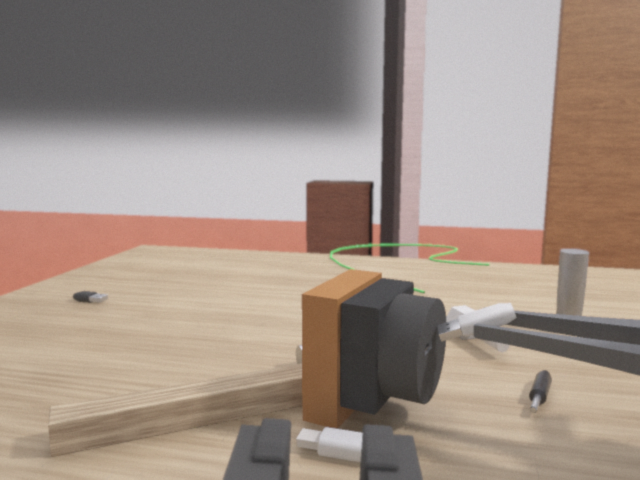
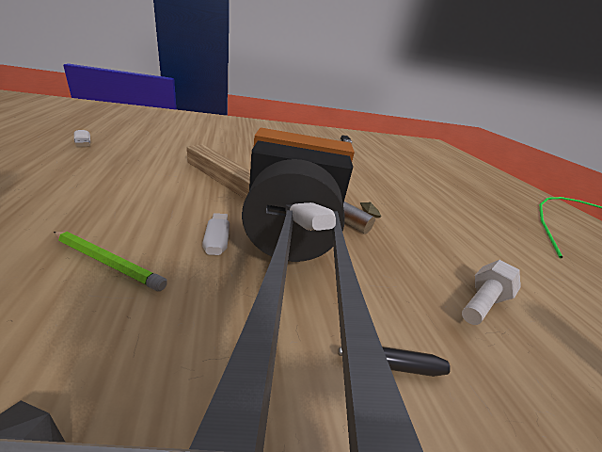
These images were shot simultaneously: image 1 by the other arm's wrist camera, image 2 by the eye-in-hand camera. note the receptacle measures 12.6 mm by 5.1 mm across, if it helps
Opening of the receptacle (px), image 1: x=428, y=346
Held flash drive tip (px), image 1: x=439, y=333
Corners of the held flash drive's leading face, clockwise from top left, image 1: x=437, y=325, x=439, y=332, x=441, y=342, x=438, y=334
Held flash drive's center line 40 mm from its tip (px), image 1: x=513, y=310
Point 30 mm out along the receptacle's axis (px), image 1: x=487, y=357
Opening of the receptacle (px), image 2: x=277, y=210
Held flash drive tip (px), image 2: x=296, y=208
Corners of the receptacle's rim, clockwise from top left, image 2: x=266, y=204, x=290, y=208, x=288, y=216, x=265, y=213
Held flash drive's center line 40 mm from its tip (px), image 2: x=324, y=222
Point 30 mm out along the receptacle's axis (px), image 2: x=270, y=242
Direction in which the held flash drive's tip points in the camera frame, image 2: [-0.28, -0.20, 0.94]
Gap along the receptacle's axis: 3 mm
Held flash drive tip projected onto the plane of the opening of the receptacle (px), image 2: x=296, y=205
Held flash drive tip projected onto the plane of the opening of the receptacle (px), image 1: x=434, y=332
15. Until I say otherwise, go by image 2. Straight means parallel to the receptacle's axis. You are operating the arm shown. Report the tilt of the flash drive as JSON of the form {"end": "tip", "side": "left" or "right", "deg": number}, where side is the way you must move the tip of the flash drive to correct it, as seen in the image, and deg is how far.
{"end": "tip", "side": "right", "deg": 15}
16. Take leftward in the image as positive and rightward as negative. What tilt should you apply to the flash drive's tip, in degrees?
-15°
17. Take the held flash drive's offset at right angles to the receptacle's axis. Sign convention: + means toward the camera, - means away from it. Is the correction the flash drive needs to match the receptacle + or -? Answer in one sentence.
The correction is -.
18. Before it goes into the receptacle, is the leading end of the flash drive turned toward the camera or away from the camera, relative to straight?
away
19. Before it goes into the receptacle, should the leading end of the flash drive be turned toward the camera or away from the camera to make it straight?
toward
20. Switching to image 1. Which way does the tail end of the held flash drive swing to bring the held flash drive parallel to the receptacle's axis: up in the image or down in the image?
Down
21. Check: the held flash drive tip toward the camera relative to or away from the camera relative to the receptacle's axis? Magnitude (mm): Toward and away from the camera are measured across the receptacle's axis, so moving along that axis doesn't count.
Away, 7 mm
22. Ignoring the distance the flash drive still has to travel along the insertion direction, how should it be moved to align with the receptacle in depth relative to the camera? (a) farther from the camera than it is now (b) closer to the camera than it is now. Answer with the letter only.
b
